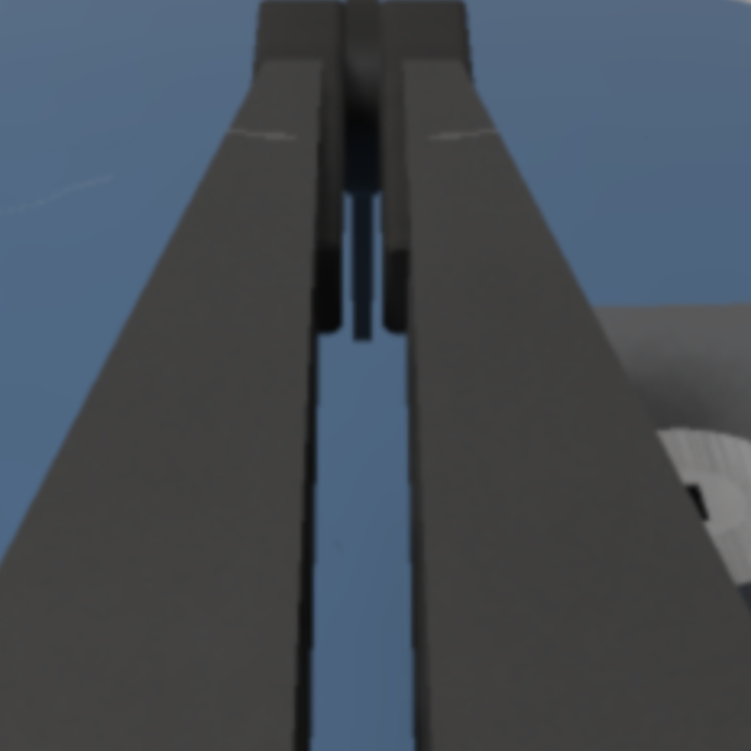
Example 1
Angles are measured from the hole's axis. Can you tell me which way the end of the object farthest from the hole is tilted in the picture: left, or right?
Right
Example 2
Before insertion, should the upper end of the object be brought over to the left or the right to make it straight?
left
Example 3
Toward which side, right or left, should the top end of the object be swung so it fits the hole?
left
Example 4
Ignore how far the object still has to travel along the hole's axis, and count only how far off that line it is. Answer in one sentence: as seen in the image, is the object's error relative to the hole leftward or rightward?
Its error is leftward.
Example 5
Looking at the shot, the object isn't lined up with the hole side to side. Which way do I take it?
Right
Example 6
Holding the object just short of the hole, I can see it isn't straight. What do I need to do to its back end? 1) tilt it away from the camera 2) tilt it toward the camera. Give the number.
1
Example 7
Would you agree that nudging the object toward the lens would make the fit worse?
No
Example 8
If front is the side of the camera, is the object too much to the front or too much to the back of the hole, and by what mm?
Too much to the back, 4.0 mm.
